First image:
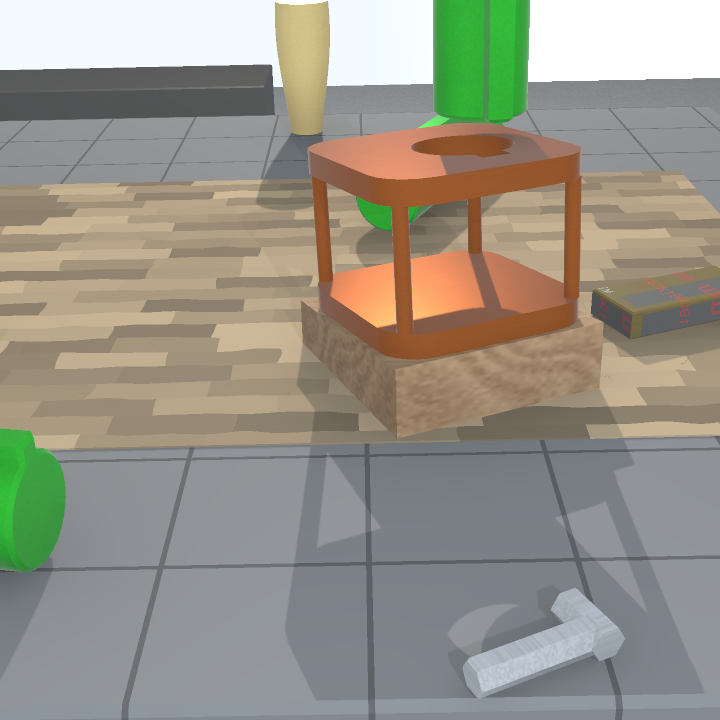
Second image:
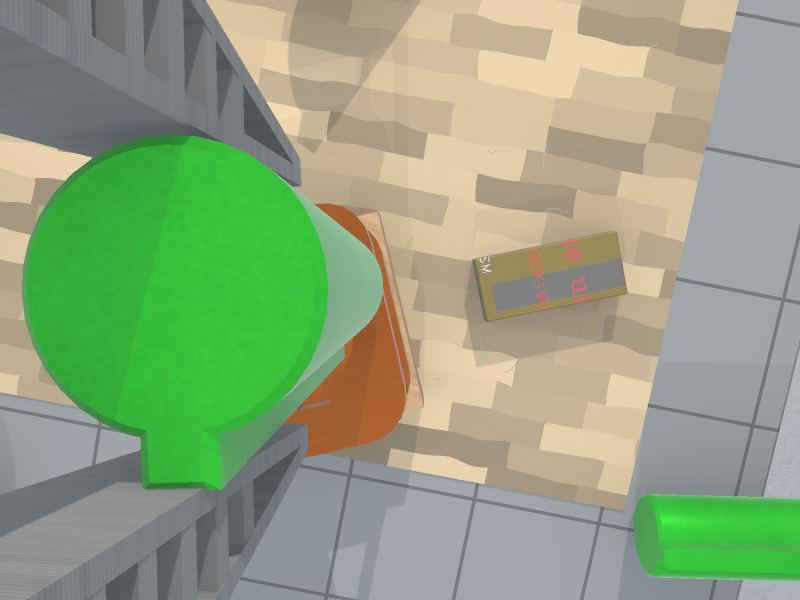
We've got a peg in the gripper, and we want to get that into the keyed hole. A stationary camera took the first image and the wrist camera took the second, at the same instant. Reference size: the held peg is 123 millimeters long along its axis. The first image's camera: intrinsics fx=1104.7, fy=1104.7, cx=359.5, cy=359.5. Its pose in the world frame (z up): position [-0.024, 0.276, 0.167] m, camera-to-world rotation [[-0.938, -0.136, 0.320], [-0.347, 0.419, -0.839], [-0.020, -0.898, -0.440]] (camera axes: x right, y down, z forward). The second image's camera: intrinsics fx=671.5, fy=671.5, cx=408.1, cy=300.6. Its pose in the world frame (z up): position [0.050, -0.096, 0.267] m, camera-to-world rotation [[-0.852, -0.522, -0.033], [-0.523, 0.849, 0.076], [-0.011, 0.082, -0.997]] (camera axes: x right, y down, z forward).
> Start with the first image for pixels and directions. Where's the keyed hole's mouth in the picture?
(462, 144)

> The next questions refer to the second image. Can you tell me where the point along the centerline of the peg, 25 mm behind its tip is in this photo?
(316, 286)

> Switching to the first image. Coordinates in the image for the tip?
(479, 112)

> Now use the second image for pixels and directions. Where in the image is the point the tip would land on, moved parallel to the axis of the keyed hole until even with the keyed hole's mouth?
(332, 286)

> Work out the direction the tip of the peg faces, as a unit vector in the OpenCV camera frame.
[0.01, -0.03, 1.00]

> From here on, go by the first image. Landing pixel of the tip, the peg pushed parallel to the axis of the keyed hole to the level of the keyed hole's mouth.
(480, 134)

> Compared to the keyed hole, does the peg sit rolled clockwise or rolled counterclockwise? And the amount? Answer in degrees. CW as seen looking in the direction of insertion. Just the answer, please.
Clockwise, 12 degrees

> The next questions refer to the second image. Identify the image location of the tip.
(329, 285)

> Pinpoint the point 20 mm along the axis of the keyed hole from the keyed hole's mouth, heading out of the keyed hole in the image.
(282, 339)

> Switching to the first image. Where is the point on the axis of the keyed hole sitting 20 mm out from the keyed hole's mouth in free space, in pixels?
(460, 80)

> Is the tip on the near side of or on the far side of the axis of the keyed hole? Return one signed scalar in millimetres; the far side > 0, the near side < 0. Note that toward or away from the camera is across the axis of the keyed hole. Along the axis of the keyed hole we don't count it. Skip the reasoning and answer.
16.7

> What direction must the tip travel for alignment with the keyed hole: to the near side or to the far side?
Near side

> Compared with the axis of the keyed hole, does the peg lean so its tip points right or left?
Left

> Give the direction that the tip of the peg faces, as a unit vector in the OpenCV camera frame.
[0.03, 0.92, 0.39]

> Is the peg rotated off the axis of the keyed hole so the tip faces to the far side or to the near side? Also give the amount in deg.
Far side, 1 degree

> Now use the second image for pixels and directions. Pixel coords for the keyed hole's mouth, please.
(297, 336)

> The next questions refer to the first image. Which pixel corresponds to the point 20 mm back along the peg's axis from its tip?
(480, 49)

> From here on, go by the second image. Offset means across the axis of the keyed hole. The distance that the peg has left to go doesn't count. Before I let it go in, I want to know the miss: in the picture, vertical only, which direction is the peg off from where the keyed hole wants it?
Up
